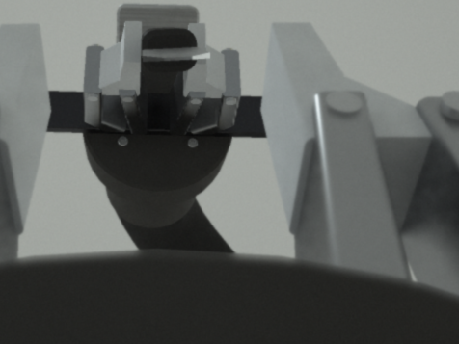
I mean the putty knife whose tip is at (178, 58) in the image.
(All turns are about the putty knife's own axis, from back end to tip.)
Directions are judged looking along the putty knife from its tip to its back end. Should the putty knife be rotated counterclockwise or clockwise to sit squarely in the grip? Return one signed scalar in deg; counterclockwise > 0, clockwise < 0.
-5
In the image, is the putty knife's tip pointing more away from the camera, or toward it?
toward
